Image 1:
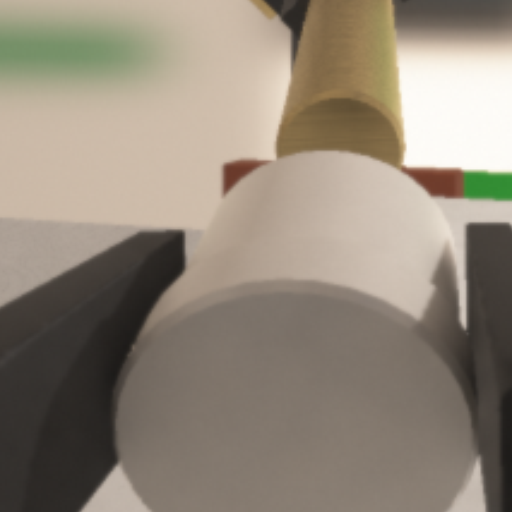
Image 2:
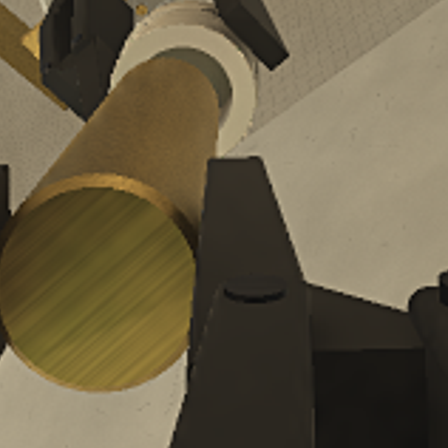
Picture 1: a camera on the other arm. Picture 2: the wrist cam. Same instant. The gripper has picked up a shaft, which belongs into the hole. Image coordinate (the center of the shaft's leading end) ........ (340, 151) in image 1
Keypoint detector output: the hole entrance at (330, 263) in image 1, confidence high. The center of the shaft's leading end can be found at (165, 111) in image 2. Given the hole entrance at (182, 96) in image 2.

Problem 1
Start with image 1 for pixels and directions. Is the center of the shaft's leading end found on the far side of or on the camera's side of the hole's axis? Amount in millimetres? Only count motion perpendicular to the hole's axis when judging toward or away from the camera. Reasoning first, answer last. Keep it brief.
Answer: Image 1: tip at (340, 151), hole at (330, 263)
Image 2: tip at (165, 111), hole at (182, 96)
Let g be the gap along the axis, d the offset away from image 1's camera, and s the offset to the right in image 1
s ≈ -2.5 mm
In image 1 it looks 22.2 mm out along the axis: 0.55 g - 0.84 d - 0.01 s = 22.2
In image 2 it looks -3.1 mm across the axis (right is positive): 0.95 d - 0.31 s = -3.1
Solving: g = 34.1 mm, d = -4.1 mm
=> camera's side, 4.1 mm
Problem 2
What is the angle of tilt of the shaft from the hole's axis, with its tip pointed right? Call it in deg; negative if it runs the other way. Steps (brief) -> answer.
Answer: Tip at (340, 151)
50 mm back along its center line: (347, 65)
If it were straight, that would be at (359, 72)
The difference has a component of 13.4 px left
At about 3.82 px/mm, that's 13.4 / 3.82 = 3.5 mm
Its tail end leans asin(3.5 / 50) = 4° that way, so its tip points right
=> 4
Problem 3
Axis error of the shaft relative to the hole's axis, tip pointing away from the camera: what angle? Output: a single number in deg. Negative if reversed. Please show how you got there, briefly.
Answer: Tip at (340, 151)
50 mm back along its center line: (347, 65)
If it were straight, that would be at (359, 72)
The difference has a component of 4.0 px towards the camera
At about 3.57 px/mm, that's 4.0 / 3.57 = 1.1 mm
Its tail end leans asin(1.1 / 50) = 1° that way, so its tip points away from the camera
=> 1
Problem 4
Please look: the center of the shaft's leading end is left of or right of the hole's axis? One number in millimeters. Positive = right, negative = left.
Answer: -2.5
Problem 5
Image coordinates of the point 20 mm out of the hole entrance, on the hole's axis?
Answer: (342, 205)
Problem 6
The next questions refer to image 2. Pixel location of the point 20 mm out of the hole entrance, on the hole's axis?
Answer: (177, 114)
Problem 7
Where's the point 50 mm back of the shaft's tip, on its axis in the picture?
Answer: (147, 156)
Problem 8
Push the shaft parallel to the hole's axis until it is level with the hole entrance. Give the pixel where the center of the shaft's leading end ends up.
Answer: (175, 81)
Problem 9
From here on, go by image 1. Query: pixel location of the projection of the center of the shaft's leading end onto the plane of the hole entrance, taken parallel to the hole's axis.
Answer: (320, 239)
